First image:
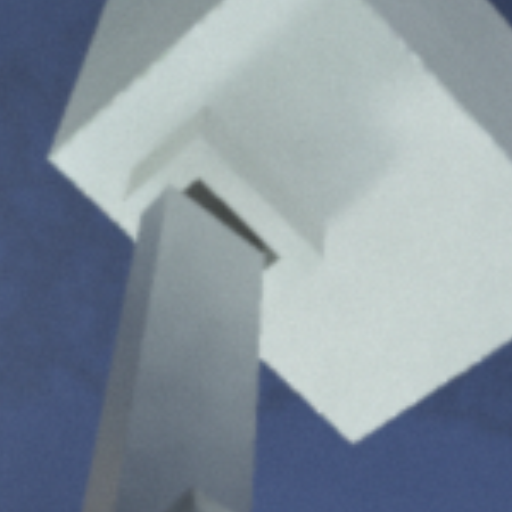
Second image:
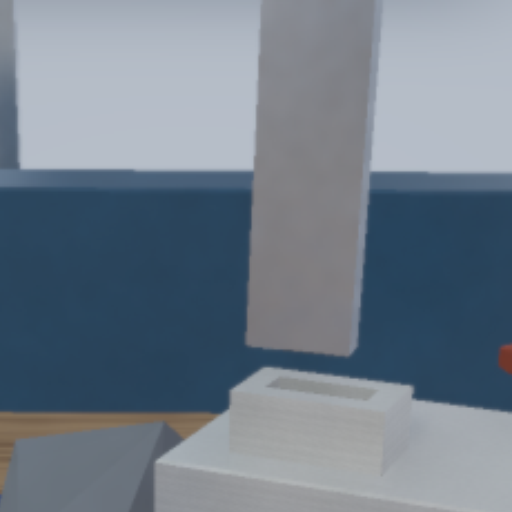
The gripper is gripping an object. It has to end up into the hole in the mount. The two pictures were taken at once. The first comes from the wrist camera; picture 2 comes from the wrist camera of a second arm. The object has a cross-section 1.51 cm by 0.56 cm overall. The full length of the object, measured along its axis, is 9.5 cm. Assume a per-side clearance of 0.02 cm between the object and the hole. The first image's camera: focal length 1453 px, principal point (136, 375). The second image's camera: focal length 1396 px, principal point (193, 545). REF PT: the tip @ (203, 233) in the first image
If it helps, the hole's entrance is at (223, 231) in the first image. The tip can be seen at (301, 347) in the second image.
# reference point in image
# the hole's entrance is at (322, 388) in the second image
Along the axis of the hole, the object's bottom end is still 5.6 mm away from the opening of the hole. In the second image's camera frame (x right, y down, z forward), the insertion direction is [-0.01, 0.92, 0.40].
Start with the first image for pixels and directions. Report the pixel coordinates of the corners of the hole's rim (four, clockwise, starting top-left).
(165, 205), (198, 177), (281, 257), (247, 283)
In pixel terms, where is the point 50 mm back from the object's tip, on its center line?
(171, 489)
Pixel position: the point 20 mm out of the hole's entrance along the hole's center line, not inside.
(211, 315)
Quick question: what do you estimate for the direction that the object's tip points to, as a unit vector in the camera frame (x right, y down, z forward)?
[0.10, -0.57, 0.82]
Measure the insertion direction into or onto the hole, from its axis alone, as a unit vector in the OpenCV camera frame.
[0.12, -0.57, 0.81]
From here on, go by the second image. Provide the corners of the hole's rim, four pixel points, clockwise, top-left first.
(265, 386), (279, 376), (379, 389), (367, 400)
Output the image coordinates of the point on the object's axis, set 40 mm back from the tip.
(319, 53)
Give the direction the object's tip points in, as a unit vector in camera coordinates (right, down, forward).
[-0.03, 0.92, 0.39]
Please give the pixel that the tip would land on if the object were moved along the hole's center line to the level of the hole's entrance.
(300, 384)
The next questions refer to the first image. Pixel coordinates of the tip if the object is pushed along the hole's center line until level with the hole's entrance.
(206, 211)
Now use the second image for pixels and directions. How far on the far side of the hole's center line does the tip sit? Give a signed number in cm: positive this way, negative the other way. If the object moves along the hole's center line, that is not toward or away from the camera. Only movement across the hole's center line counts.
0.14
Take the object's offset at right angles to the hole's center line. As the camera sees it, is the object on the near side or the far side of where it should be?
the far side
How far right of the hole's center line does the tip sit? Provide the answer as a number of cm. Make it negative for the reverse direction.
-0.32
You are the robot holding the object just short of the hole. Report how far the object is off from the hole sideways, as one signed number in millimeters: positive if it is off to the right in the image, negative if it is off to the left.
-3.2 mm
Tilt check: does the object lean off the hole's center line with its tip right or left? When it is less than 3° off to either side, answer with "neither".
neither
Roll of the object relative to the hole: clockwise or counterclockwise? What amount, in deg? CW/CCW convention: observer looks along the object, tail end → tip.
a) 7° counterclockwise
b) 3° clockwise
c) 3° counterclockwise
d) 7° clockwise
a
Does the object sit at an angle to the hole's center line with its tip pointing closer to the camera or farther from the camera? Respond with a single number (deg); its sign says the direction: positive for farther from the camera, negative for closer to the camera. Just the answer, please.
-1
